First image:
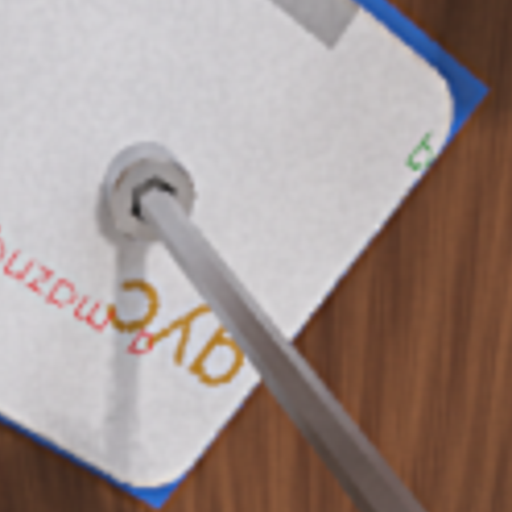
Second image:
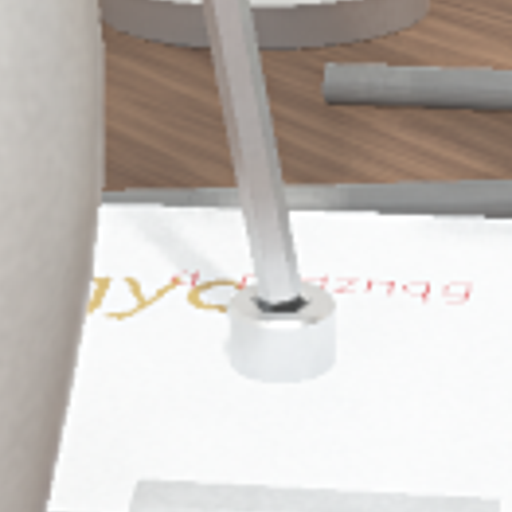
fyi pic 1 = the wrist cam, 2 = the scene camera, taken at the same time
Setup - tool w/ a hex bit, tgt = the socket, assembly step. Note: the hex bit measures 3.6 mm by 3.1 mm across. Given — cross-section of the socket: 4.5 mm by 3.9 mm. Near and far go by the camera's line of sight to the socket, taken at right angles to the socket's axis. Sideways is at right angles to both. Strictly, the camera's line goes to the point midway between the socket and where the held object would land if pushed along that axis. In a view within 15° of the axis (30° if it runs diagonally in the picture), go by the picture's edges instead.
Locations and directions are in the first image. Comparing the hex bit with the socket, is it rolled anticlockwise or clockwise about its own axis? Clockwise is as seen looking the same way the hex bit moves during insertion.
Anticlockwise
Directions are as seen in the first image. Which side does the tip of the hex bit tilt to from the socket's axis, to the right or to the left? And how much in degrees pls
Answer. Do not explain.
Left, 3°
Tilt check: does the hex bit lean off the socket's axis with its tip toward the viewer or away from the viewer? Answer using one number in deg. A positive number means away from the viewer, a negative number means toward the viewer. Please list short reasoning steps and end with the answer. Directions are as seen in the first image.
If it were straight, the hex bit would be seen about 22° from end-on
It's seen about 30° from end-on
Its rear end leans 30 - 22 = 8° away from the viewer, so its tip points toward the viewer
Answer: -8
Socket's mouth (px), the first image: (153, 201)
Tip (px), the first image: (154, 203)
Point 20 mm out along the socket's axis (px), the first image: (197, 275)
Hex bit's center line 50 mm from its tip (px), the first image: (371, 484)
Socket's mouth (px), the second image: (281, 300)
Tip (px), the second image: (281, 295)
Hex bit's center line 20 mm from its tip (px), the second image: (237, 63)
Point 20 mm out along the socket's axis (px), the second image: (278, 66)
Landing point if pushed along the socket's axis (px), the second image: (281, 300)
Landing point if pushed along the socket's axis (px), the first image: (153, 202)
